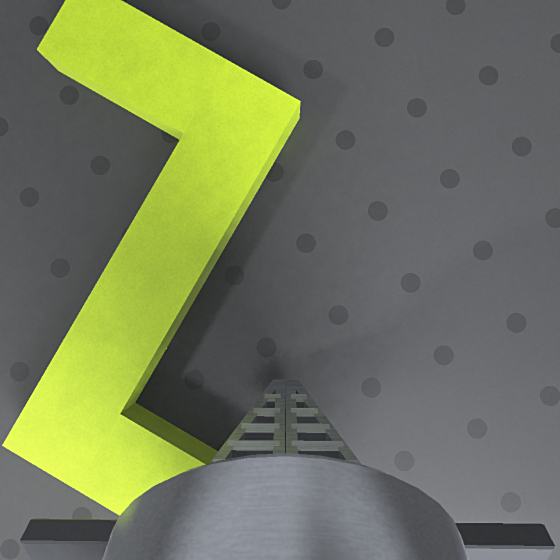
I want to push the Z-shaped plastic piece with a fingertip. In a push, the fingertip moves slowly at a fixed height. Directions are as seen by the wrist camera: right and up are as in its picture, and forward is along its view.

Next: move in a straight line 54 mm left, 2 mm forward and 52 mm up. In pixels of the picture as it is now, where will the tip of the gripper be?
(128, 242)

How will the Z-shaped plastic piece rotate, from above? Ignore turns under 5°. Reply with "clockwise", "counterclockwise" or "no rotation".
no rotation
